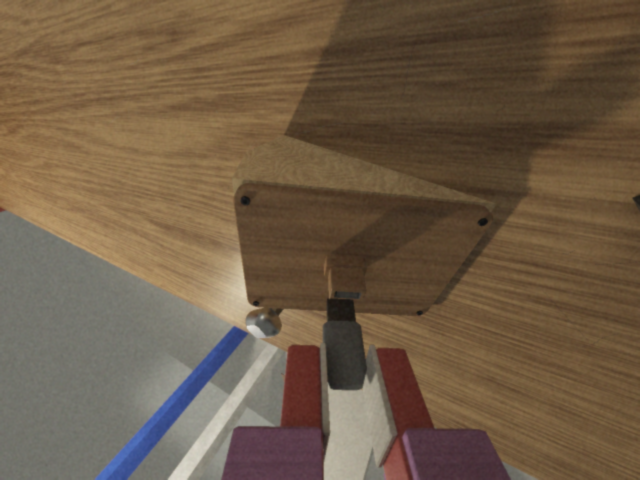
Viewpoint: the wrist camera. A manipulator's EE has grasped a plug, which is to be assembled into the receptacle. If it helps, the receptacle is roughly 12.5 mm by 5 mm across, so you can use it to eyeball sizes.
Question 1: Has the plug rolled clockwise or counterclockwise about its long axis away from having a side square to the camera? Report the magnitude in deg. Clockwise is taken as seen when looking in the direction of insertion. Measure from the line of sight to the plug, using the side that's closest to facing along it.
clockwise, 10 degrees

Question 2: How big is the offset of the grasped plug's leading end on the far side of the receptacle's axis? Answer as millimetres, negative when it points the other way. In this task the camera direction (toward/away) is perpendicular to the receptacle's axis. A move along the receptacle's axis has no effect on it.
-1

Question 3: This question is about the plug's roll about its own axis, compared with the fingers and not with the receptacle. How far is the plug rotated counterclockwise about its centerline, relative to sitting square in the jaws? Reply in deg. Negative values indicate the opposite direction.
1

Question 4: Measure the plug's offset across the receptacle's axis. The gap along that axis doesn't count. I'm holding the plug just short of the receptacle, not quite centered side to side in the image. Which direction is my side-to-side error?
Leftward.

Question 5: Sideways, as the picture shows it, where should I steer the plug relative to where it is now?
Further right

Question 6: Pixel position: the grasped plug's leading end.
[339, 301]

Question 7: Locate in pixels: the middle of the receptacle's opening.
[347, 295]

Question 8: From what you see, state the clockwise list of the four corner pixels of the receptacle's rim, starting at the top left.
[335, 291], [361, 292], [359, 299], [333, 297]

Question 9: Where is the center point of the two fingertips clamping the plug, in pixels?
[344, 360]

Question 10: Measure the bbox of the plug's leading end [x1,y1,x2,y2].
[326, 297, 353, 304]

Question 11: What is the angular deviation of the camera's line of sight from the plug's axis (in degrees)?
56 degrees

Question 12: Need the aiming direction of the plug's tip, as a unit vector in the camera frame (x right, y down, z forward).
[-0.01, -0.67, 0.74]

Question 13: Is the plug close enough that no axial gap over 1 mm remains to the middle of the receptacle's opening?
no

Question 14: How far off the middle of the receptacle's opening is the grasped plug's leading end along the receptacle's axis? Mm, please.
4 mm

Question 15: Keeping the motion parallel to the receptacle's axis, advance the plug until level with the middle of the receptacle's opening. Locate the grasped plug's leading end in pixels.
[339, 294]

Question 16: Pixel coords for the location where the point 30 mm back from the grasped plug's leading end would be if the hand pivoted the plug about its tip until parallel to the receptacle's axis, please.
[345, 371]
